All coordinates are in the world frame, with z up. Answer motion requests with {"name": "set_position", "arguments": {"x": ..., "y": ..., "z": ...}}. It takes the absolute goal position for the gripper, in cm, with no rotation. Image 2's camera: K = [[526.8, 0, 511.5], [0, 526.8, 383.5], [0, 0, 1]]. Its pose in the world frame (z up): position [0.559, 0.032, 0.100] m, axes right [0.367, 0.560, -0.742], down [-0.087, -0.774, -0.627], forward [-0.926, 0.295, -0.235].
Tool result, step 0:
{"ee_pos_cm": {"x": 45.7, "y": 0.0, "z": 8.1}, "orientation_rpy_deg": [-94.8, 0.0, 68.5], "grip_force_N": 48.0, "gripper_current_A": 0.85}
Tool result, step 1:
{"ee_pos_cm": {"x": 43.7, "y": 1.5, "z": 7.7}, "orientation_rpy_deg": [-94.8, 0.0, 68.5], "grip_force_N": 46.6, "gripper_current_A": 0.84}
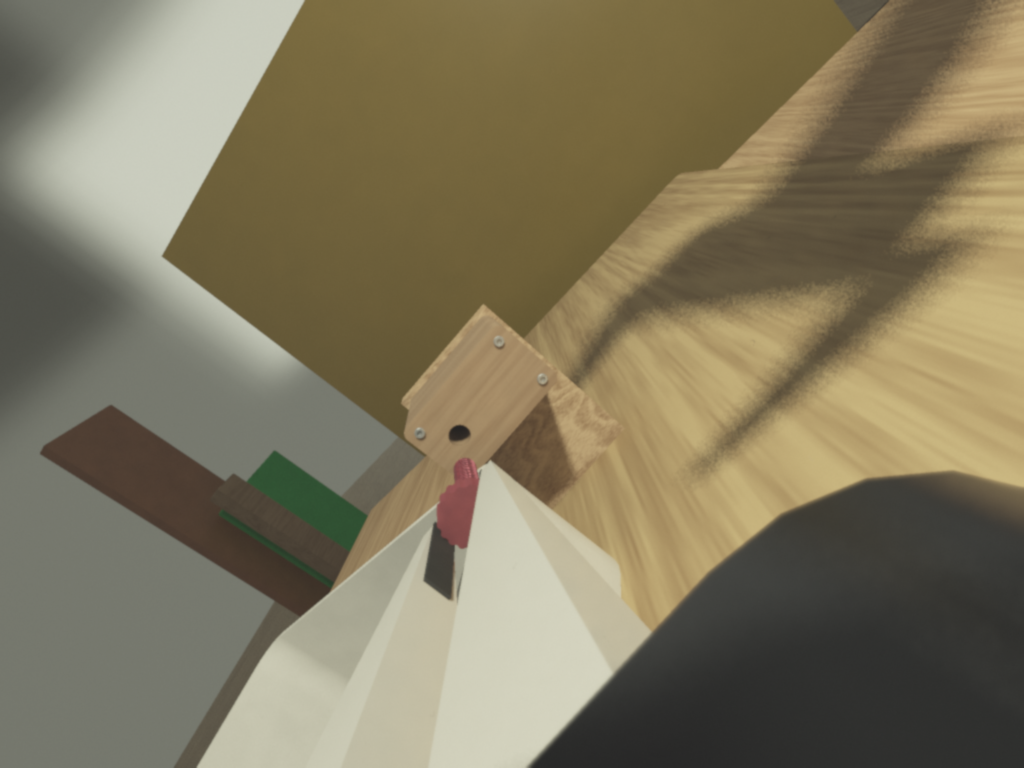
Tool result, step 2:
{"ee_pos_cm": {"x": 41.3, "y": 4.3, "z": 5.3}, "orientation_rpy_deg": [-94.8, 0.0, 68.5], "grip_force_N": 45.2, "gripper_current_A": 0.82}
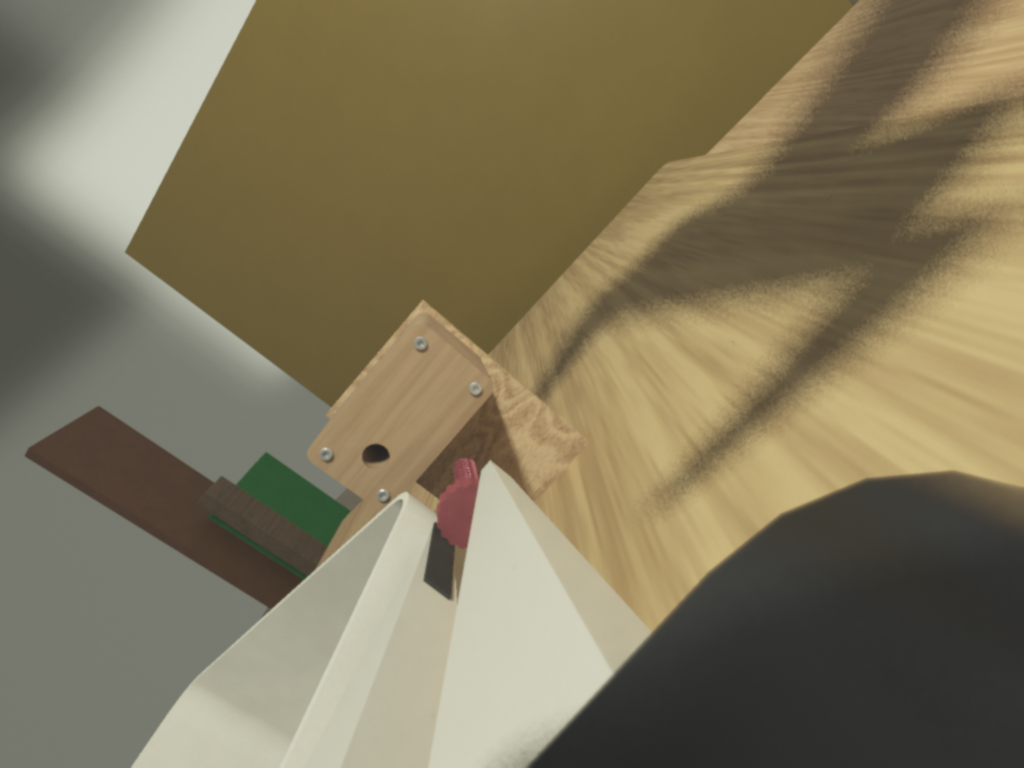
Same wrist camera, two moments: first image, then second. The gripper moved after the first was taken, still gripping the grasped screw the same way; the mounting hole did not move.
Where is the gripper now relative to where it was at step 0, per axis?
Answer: {"x": -4.4, "y": 4.3, "z": -2.8}
